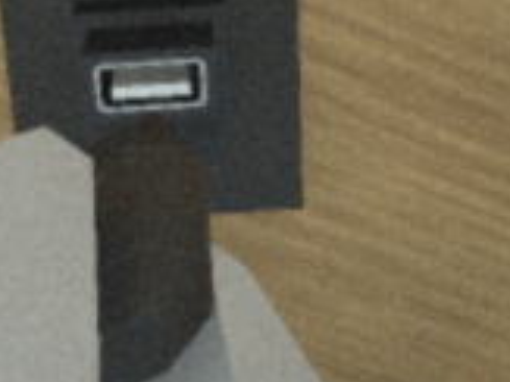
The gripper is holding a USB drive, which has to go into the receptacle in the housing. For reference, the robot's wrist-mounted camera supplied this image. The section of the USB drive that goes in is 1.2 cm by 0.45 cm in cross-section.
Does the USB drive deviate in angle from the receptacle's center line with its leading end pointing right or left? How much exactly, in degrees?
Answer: left, 1°
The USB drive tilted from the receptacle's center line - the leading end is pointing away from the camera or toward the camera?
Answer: toward
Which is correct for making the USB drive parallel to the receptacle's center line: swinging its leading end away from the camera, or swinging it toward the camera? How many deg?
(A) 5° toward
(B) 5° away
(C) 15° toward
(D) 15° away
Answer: B
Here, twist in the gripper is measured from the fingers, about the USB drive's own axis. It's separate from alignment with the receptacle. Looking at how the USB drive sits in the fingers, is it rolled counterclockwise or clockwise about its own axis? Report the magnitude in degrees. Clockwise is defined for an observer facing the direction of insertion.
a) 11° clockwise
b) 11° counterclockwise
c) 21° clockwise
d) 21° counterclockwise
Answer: c
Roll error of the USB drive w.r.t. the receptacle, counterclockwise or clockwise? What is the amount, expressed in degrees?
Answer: counterclockwise, 27°
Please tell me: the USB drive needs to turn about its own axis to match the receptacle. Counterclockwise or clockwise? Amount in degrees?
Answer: clockwise, 27°
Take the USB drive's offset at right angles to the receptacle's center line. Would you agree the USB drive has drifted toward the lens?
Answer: Yes
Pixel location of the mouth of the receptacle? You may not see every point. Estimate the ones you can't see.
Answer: [150, 85]
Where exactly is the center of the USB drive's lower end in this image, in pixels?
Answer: [118, 154]
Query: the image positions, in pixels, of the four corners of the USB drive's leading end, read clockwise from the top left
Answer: [57, 164], [157, 108], [180, 143], [80, 197]
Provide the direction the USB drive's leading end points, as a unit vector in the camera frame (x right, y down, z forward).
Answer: [0.00, -0.50, 0.86]
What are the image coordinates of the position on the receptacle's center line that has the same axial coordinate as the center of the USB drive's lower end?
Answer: [146, 164]
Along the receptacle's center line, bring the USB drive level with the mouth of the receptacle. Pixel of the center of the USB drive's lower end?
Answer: [127, 76]
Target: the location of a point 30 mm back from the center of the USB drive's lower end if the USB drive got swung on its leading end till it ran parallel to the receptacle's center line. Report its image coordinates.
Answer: [104, 277]
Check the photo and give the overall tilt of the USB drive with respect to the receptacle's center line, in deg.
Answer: 5°
